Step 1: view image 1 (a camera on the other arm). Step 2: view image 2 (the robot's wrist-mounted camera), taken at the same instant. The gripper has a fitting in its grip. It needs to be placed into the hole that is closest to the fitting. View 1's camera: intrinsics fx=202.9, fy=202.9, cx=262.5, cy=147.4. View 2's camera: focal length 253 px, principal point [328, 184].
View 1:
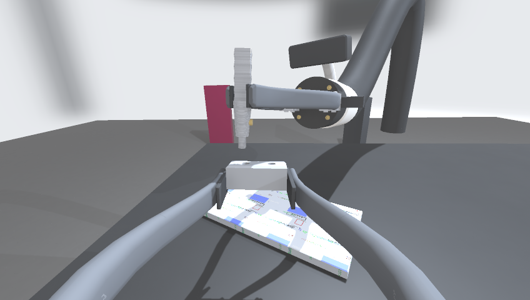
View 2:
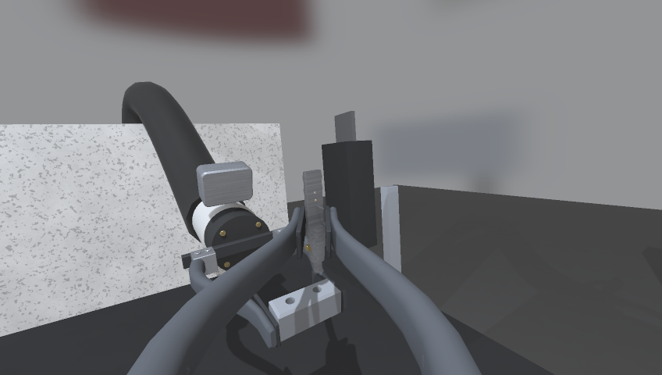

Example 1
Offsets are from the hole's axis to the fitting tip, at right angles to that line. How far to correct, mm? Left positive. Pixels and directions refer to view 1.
-2.3 mm
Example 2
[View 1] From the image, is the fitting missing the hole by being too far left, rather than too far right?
Yes
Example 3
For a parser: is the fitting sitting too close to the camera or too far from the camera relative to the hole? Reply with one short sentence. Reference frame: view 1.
It is too close to the camera.
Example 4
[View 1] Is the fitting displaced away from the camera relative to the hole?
No
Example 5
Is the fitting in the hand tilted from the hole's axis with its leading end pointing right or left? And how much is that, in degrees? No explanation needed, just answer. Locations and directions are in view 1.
left, 1 deg
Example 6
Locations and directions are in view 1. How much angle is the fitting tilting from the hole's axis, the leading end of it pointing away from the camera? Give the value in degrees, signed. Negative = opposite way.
2
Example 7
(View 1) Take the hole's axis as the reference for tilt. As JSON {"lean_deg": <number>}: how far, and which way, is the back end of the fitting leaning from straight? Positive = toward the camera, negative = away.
{"lean_deg": 2}
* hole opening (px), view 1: [245, 163]
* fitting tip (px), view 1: [242, 147]
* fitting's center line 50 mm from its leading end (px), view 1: [242, 67]
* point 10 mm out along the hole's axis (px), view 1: [245, 148]
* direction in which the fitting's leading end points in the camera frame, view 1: [-0.03, 0.98, 0.20]
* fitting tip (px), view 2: [318, 270]
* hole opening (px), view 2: [317, 289]
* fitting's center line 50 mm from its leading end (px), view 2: [313, 189]
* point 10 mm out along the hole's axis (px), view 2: [316, 274]
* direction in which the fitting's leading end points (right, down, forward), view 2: [0.04, 0.97, 0.26]
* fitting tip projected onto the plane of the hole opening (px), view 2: [318, 286]
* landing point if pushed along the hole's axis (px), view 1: [242, 164]
